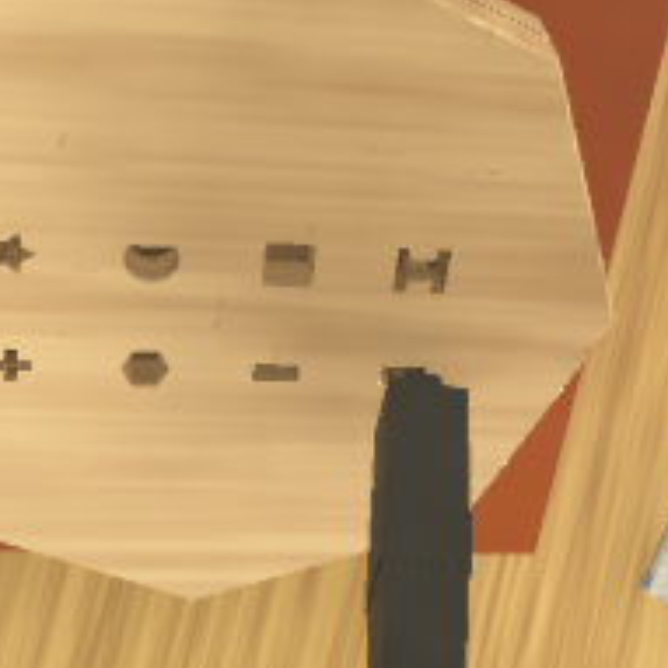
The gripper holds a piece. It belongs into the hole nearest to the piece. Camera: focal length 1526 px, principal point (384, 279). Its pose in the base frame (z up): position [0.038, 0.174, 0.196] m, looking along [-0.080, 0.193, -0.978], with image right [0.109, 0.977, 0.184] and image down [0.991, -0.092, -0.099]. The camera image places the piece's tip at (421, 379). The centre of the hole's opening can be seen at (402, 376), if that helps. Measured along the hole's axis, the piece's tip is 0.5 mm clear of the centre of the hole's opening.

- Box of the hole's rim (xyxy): [380, 366, 425, 386]
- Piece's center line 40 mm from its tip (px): (416, 650)
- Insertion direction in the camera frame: [-0.13, -0.56, 0.82]
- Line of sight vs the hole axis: 39°
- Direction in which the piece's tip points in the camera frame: [0.03, -0.54, 0.84]
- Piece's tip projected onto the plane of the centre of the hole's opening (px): (421, 376)
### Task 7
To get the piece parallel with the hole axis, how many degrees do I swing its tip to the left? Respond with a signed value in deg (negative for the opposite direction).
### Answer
9
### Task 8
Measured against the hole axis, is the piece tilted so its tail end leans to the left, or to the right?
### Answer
Left
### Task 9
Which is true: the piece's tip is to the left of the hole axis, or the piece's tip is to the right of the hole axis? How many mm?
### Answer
Right, 1.9 mm
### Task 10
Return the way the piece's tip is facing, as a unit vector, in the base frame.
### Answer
[-0.60, 0.24, -0.76]
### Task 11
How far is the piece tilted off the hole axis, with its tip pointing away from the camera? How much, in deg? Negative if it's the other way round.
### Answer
3
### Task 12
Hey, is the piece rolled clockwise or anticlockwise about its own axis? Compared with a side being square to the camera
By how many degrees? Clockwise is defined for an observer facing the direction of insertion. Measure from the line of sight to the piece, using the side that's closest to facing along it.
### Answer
Hard to tell from this view: probably between 23° clockwise and 5° anticlockwise. I'd look again from closer, or from another side.
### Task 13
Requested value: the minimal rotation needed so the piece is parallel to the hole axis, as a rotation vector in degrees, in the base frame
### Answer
[-7, 1, 6]
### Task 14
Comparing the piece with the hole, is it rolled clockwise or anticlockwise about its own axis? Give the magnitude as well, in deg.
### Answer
Hard to tell from this view: probably between 9° clockwise and 19° anticlockwise. I'd look again from closer, or from another side.
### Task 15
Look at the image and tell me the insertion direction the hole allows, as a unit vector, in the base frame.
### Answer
[-0.63, 0.08, -0.77]
